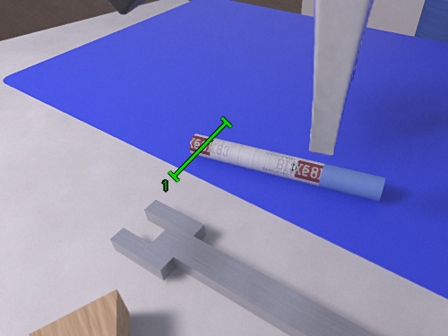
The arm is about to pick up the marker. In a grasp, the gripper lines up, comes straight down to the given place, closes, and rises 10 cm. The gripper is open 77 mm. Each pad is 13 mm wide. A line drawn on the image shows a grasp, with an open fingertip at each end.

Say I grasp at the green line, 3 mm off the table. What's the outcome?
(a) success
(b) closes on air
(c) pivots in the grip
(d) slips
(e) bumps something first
a
